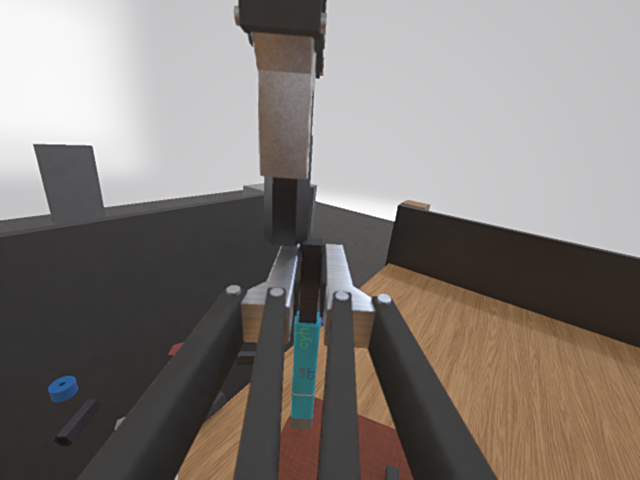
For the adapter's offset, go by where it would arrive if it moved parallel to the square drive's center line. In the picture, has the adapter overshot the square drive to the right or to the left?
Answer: It has overshot to the left.
